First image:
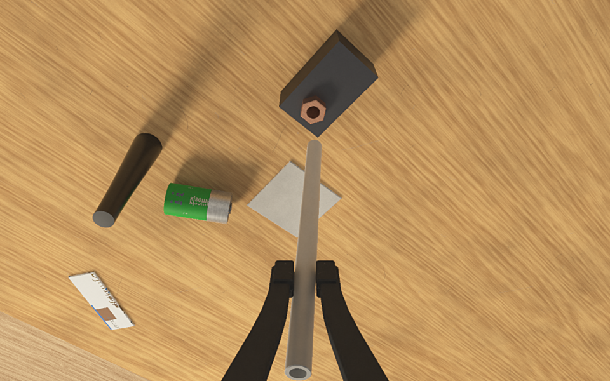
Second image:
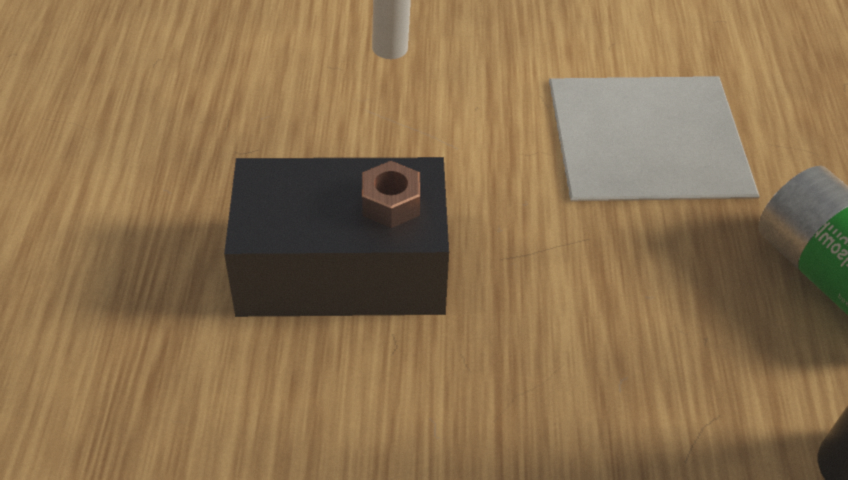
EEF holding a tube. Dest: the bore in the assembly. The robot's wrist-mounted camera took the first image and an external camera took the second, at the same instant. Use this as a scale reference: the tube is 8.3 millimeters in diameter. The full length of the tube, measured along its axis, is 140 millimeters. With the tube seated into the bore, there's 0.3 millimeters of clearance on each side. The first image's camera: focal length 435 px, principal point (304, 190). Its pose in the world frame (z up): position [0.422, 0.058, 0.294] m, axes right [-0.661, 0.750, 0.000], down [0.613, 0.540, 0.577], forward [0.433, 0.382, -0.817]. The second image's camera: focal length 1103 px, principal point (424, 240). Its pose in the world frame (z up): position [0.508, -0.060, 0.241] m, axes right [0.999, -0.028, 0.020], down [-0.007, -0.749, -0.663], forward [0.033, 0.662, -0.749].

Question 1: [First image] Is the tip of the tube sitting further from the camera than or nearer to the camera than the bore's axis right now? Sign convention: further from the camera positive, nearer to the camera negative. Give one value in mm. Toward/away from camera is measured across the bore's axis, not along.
-0.2
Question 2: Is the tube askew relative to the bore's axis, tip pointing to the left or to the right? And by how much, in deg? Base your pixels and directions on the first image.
right, 3°
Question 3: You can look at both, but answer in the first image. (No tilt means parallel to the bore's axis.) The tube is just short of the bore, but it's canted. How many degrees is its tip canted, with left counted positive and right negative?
-3°
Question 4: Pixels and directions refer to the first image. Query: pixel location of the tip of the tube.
(314, 146)
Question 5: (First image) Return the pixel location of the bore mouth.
(313, 112)
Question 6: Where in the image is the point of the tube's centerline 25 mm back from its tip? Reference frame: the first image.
(312, 170)
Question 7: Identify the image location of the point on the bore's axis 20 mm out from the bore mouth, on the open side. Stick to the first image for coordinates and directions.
(313, 126)
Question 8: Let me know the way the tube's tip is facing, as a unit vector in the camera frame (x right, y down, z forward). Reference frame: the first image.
[0.05, -0.58, 0.81]
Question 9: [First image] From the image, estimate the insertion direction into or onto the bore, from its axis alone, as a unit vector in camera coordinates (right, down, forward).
[0.00, -0.58, 0.82]
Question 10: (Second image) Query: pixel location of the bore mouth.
(391, 183)
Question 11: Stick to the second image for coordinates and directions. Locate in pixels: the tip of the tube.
(389, 47)
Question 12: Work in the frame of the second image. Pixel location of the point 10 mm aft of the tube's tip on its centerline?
(391, 13)
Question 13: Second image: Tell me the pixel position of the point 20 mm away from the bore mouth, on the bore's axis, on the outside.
(390, 126)
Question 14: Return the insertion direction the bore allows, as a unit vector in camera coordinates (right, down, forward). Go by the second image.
[-0.02, 0.66, 0.75]
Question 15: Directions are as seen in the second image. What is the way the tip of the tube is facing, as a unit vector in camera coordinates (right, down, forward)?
[-0.06, 0.63, 0.77]
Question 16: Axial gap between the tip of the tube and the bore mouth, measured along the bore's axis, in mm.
44.9 mm
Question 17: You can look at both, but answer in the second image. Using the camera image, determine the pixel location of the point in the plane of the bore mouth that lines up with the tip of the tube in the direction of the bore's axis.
(390, 183)
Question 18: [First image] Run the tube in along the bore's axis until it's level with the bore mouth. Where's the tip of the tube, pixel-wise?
(313, 112)
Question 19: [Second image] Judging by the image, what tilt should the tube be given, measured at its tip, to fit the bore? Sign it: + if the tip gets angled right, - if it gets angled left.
2°
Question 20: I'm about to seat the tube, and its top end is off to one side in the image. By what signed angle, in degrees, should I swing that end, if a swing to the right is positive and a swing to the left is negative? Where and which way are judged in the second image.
-2°
